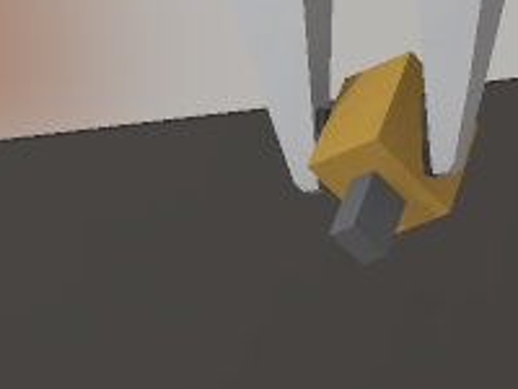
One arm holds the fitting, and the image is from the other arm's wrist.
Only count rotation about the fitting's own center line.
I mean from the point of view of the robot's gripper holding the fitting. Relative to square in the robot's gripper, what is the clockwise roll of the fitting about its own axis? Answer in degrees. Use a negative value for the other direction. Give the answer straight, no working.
+17
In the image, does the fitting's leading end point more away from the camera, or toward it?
toward
